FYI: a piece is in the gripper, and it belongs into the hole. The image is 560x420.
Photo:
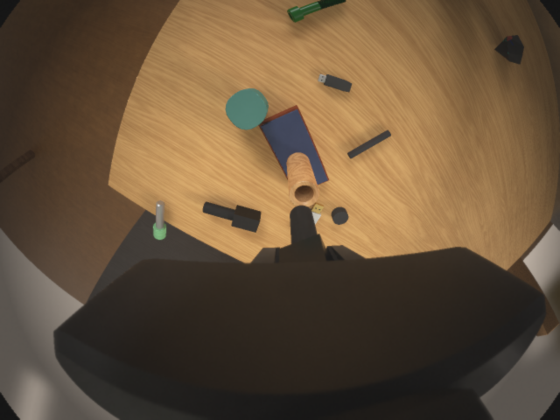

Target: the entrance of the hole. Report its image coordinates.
(304, 194)
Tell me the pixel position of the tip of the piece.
(300, 214)
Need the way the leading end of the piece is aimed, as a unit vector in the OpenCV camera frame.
[0.01, -0.48, 0.88]
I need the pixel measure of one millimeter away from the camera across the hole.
1.1
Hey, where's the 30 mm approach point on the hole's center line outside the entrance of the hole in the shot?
(308, 219)
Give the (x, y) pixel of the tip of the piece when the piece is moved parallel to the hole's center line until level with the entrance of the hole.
(297, 192)
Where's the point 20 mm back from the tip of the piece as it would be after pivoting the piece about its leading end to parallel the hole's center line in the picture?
(303, 235)
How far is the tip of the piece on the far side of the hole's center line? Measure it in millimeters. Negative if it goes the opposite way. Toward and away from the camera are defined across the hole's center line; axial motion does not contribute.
-3.1
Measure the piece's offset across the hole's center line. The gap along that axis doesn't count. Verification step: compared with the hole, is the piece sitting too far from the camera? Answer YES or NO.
NO
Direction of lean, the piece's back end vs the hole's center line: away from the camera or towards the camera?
towards
